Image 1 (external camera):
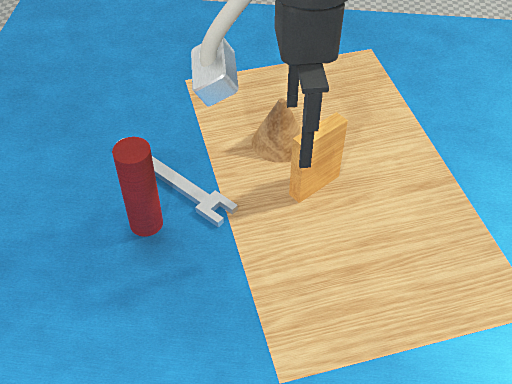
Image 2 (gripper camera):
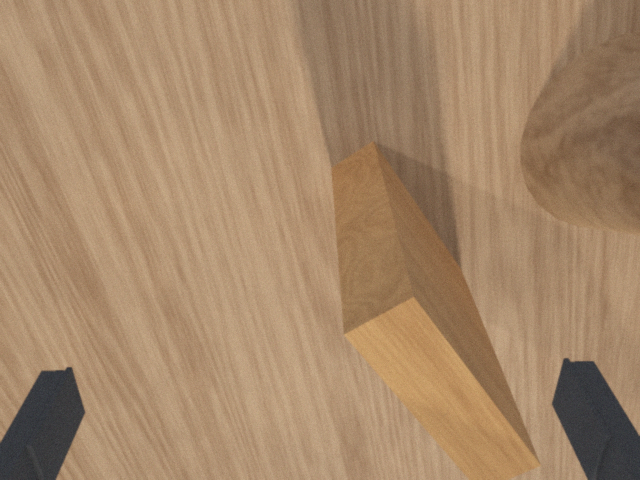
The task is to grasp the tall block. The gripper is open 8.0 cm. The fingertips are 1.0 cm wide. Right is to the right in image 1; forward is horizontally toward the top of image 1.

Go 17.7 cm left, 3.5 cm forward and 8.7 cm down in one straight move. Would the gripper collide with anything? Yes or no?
Yes
